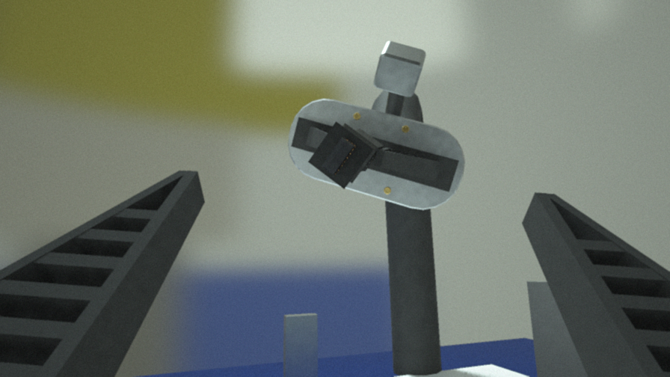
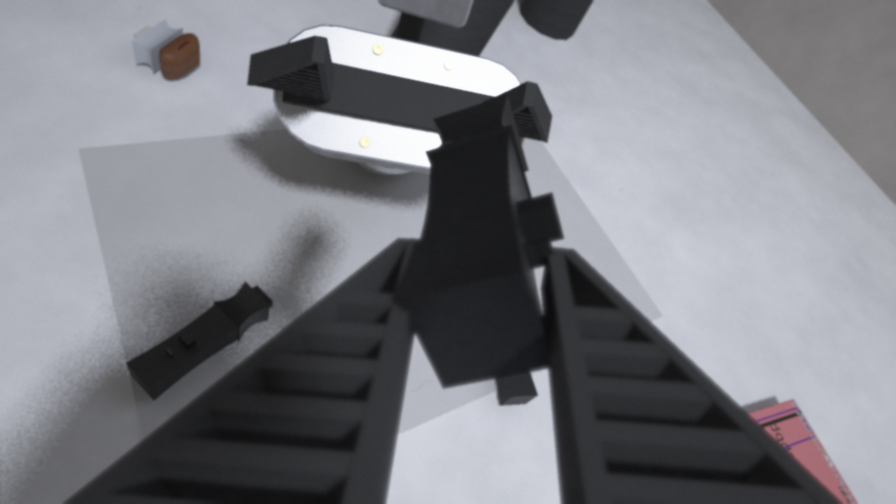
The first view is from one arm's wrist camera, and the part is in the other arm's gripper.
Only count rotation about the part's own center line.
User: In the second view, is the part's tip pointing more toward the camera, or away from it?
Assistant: Away
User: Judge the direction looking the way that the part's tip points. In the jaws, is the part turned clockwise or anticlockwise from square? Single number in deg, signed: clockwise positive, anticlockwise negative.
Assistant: -20.8
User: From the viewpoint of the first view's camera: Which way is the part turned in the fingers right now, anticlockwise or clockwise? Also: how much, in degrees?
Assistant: Clockwise, 20.8°
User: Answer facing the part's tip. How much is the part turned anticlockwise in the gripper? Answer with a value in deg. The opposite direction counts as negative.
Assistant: -20.8
